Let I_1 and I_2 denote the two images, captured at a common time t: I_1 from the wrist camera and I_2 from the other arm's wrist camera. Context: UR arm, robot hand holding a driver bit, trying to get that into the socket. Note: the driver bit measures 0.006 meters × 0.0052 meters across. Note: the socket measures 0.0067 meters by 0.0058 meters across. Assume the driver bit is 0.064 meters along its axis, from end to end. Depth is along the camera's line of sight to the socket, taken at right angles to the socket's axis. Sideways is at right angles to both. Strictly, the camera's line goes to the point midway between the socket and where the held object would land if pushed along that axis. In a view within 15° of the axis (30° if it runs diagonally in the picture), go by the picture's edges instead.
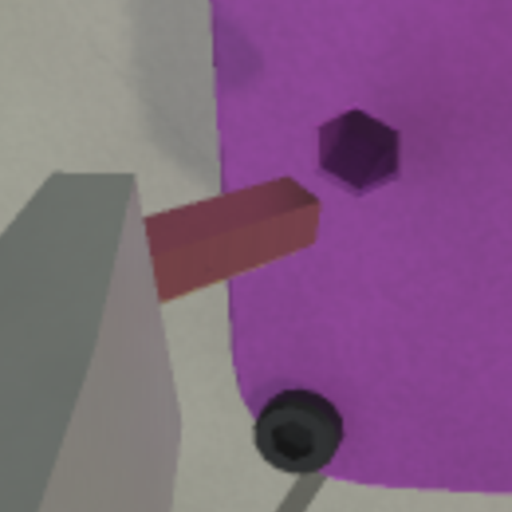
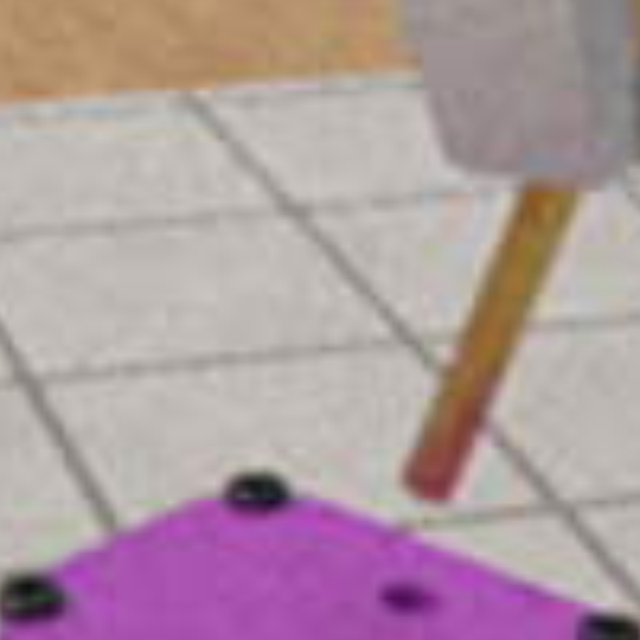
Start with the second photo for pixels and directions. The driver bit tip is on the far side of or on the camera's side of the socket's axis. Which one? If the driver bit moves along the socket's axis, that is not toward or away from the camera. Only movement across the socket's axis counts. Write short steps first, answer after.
The second photo: tip at (426, 487), socket at (411, 595)
The first photo: tip at (284, 217), socket at (355, 151)
Let g be the gap along the axis, d the offset away from the second photo's camera, and s the offset to the right in the second photo
s ≈ 0.9 mm
In the second photo it looks 9.9 mm out along the axis: 0.89 g + 0.46 d = 9.9
In the first photo it looks 6.4 mm out along the axis: 0.53 g + 0.81 d - 0.26 s = 6.4
Solving: g = 10.4 mm, d = 1.4 mm
Final answer: far side
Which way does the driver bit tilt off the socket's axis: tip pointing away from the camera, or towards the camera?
away
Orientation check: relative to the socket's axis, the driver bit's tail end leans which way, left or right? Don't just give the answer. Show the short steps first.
Tip at (426, 487)
30 mm back along its center line: (536, 228)
If it were straight, that would be at (437, 176)
The difference has a component of 99.0 px right
At about 11.52 px/mm, that's 99.0 / 11.52 = 8.6 mm
Its tail end leans asin(8.6 / 30) = 17° that way, so its tip points left
Final answer: right
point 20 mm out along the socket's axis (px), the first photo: (256, 285)
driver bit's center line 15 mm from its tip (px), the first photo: (200, 245)
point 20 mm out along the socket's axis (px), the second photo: (419, 396)
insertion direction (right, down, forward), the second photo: [0.05, 0.89, 0.45]
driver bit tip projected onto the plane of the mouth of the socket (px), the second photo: (421, 589)
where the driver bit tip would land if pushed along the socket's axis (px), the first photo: (334, 151)
